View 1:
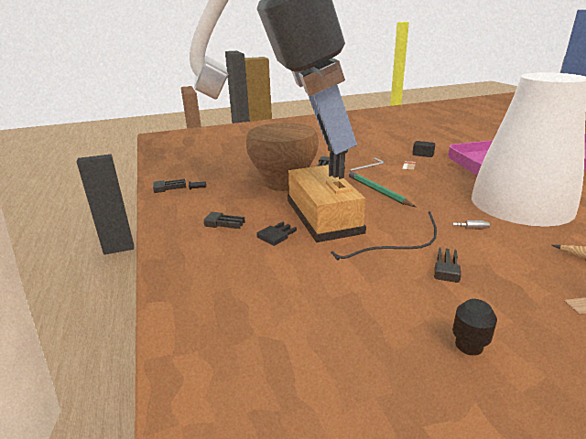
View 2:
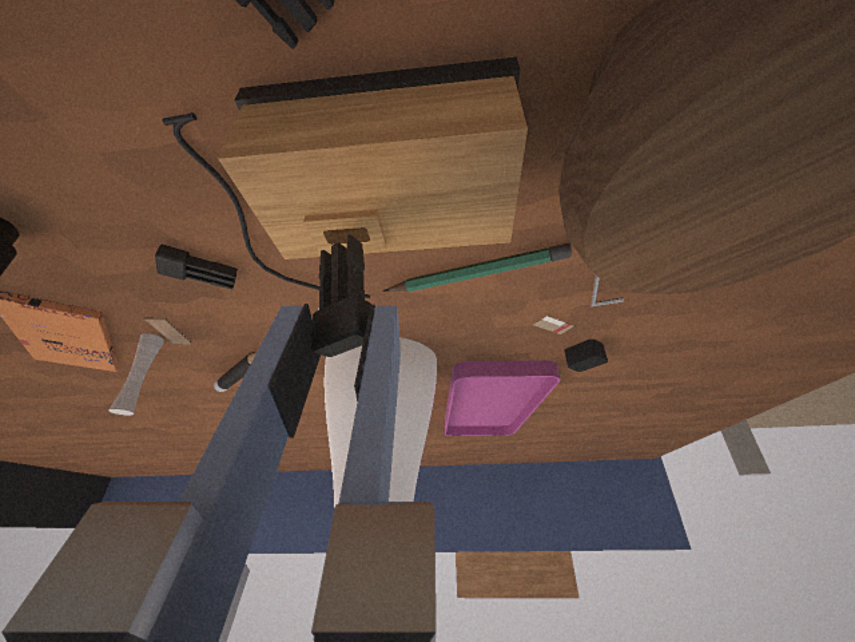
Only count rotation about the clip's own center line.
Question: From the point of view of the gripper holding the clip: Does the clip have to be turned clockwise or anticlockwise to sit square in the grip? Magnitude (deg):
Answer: Clockwise, 31.8 degrees
